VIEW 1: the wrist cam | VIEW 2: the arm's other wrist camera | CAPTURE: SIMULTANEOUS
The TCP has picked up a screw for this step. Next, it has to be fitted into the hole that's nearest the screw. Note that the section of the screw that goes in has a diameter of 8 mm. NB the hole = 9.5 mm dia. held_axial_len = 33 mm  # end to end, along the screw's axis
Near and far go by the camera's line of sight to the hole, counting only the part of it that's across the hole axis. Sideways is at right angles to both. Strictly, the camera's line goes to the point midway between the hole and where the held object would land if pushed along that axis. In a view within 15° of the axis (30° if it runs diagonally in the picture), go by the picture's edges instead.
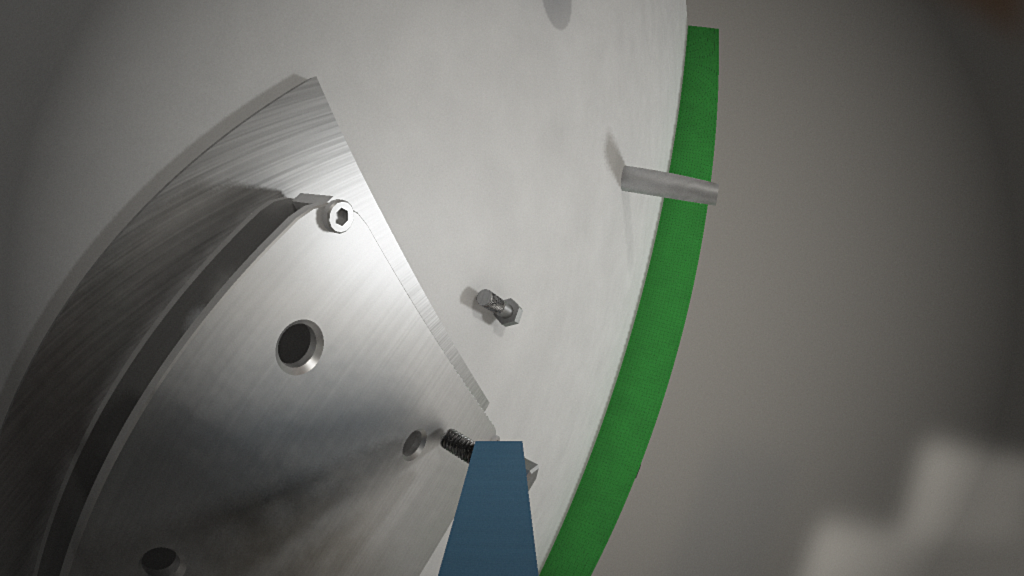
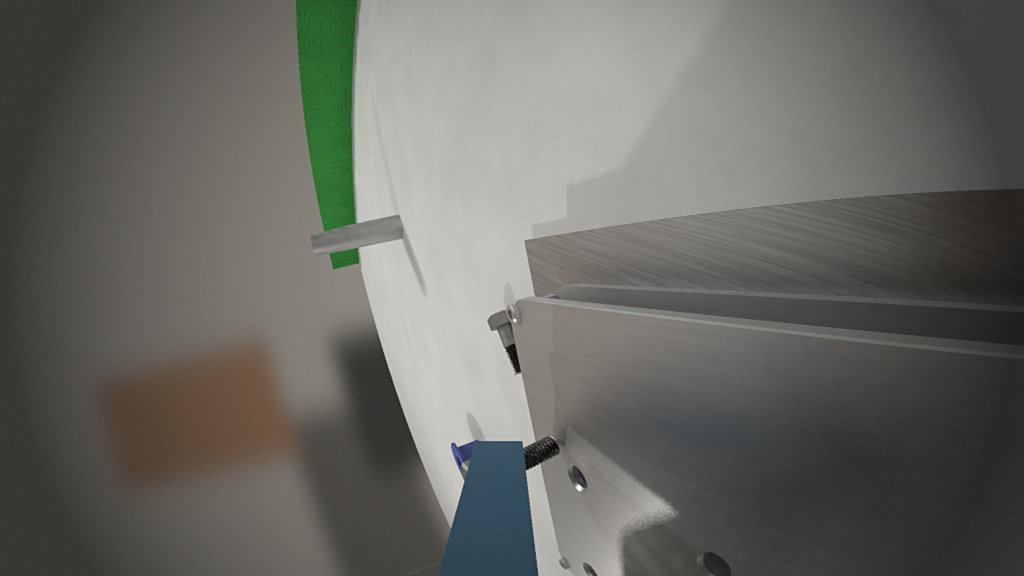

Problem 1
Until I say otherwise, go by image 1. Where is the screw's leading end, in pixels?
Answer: (446,437)

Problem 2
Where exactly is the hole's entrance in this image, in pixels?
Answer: (414,445)

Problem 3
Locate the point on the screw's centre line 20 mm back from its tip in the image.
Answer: (494,466)

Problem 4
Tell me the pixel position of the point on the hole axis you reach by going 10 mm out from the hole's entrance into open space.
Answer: (439,459)

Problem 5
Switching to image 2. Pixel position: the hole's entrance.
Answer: (577,478)

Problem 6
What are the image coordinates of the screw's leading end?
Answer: (553,445)

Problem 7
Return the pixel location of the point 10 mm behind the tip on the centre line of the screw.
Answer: (530,456)

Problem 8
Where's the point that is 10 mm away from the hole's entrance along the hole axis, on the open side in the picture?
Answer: (553,491)

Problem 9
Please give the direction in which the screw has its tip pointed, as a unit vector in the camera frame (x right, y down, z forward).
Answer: [0.85, -0.20, 0.49]

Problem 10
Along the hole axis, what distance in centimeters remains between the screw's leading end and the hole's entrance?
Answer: 0.22 cm

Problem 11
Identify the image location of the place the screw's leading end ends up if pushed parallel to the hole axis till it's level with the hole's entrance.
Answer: (558,442)

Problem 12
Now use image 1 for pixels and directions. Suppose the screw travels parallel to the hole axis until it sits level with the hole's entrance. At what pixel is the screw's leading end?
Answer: (441,434)

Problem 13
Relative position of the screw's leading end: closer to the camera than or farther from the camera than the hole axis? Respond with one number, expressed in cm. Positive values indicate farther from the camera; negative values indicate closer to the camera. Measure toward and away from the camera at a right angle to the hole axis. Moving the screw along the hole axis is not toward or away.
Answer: 1.27

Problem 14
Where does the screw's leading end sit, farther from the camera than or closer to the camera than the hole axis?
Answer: farther

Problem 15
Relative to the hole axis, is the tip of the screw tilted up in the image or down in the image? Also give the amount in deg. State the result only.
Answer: 4° up

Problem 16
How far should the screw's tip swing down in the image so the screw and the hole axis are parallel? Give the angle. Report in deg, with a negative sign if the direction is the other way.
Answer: 4
